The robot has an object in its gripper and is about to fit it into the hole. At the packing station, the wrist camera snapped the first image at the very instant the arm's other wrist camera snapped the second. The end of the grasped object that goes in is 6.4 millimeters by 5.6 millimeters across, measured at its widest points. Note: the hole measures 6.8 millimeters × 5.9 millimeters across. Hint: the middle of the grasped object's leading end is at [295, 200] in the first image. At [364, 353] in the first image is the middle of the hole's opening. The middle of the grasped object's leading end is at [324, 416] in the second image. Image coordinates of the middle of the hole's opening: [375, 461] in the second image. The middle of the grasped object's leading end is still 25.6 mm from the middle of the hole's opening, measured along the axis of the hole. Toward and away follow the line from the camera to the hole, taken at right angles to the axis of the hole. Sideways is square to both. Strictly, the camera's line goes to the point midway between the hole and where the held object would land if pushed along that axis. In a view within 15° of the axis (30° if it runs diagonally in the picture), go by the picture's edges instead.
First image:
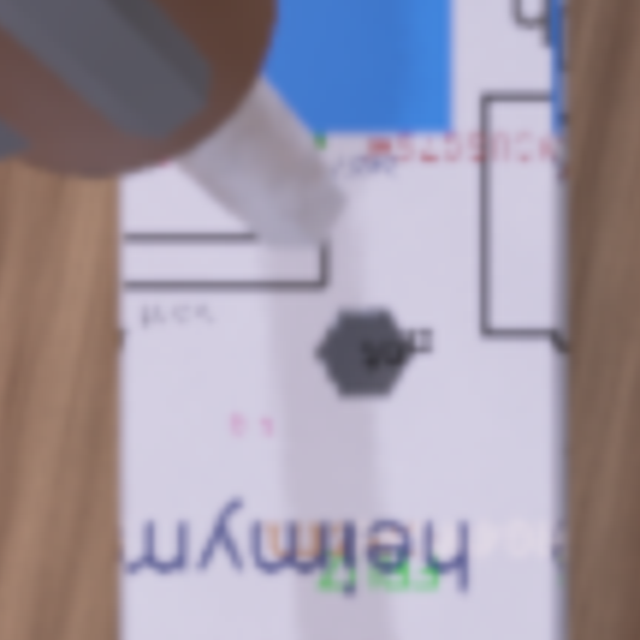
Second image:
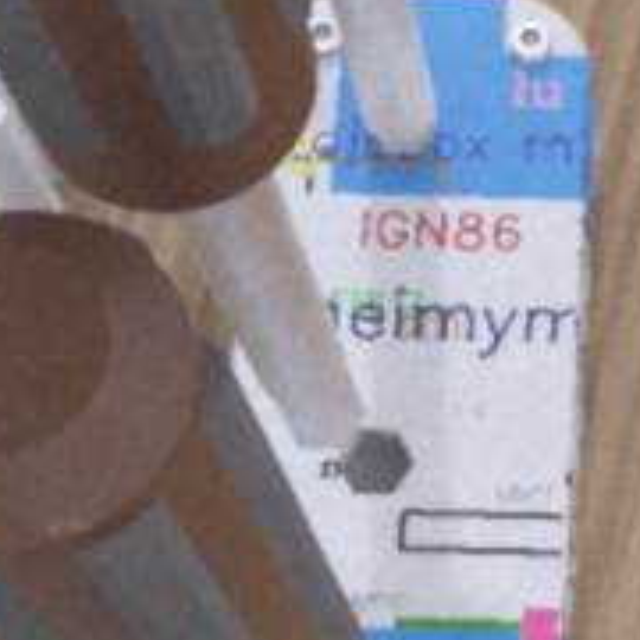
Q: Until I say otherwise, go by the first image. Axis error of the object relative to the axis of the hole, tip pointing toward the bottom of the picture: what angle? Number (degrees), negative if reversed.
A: 1

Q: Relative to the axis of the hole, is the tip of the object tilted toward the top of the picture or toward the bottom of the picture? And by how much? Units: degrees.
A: Down, 1°

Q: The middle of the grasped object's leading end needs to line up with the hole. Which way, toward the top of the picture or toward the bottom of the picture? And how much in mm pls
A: Down, 6 mm
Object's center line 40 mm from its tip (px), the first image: [147, 47]
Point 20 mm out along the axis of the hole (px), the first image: [314, 316]
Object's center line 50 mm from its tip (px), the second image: [173, 82]
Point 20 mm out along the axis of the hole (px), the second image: [339, 369]
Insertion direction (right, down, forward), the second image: [-0.01, 0.31, 0.95]
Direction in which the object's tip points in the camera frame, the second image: [0.00, 0.30, 0.95]
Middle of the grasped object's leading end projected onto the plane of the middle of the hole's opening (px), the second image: [372, 529]
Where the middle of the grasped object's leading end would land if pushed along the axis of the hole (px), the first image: [361, 262]
